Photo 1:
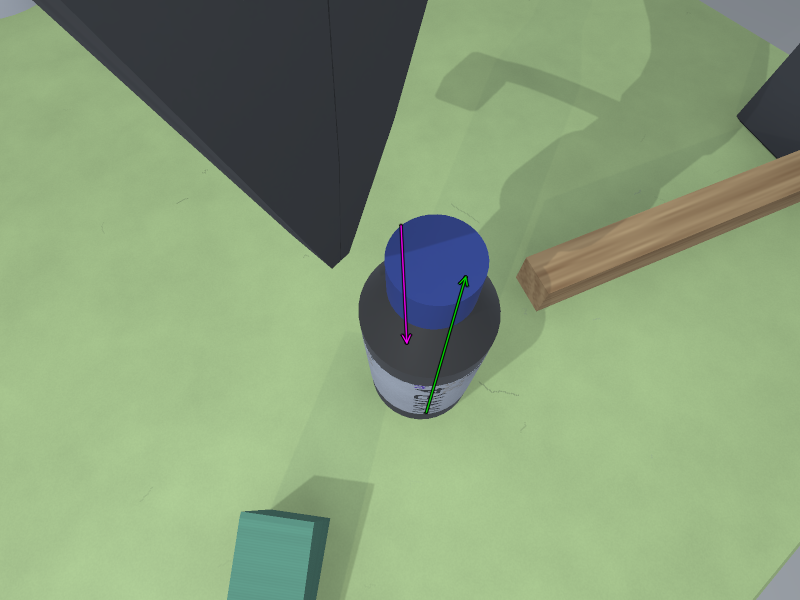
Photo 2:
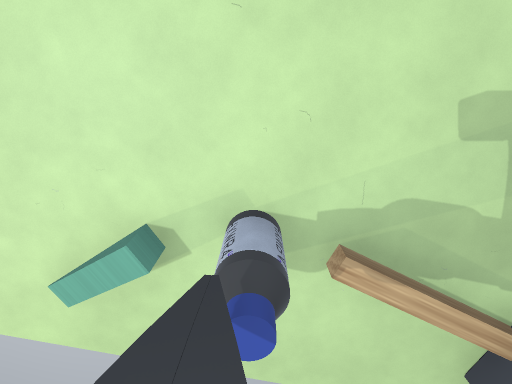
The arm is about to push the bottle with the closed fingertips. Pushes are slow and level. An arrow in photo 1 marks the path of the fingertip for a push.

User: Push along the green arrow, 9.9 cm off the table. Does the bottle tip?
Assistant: Yes.
